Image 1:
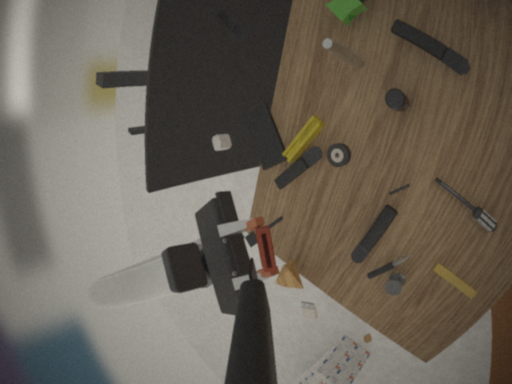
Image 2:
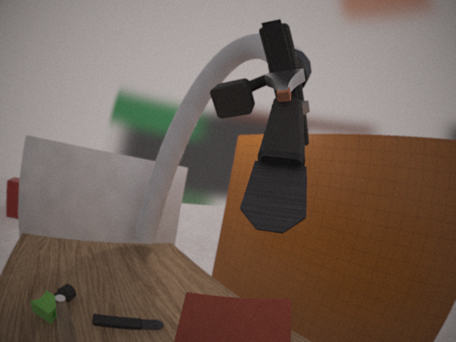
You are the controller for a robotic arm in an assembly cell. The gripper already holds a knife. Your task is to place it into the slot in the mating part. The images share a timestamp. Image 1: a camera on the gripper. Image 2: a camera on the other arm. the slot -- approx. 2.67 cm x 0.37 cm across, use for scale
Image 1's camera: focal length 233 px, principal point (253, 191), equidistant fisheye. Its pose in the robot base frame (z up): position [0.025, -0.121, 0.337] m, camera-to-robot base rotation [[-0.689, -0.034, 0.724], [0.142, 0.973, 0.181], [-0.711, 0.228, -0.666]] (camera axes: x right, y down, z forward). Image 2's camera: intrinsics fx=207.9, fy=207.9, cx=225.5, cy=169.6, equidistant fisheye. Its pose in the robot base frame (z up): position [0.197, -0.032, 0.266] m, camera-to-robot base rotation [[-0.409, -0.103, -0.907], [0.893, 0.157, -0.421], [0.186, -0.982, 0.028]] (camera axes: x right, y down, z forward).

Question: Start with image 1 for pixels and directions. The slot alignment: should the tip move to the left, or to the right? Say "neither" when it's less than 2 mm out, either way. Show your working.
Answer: Tip at (255, 271), slot at (266, 250)
Gap along the axis ≈ 22.3 mm
Pushed straight in, it lands at (256, 264)
Its miss has a component of 10.6 px to the left
Scale that way ≈ 1.35 px/mm
Offset = 10.6 / 1.35 = 7.9 mm
=> Right
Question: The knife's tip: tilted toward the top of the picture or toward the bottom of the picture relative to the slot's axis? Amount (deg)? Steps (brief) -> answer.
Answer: Tip at (255, 271)
50 mm back along its center line: (255, 310)
If it were straight, that would be at (254, 294)
The difference has a component of 16.7 px toward the bottom of the picture
At about 2.03 px/mm, that's 16.7 / 2.03 = 8.2 mm
Its tail end leans asin(8.2 / 50) = 9° that way, so its tip points toward the top of the picture
=> 9° up
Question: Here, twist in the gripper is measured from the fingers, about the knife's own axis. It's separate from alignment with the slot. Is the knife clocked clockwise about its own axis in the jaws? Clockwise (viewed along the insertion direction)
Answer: No
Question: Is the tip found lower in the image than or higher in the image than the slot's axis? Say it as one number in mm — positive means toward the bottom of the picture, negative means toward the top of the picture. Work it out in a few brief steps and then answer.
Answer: Tip at (255, 271), slot at (266, 250)
Gap along the axis ≈ 22.3 mm
Pushed straight in, it lands at (256, 264)
Its miss has a component of 13.8 px toward the bottom of the picture
Scale that way ≈ 1.31 px/mm
Offset = 13.8 / 1.31 = 10.5 mm
=> 10.5
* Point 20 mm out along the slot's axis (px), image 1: (267, 254)
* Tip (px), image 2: (269, 231)
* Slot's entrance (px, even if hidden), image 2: (238, 301)
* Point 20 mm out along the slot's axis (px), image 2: (243, 250)
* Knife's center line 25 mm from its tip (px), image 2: (278, 182)
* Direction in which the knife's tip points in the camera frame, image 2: [-0.29, 0.62, -0.73]
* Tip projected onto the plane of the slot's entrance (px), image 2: (268, 293)
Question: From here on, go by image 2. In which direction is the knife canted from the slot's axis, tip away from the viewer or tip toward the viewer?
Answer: Away
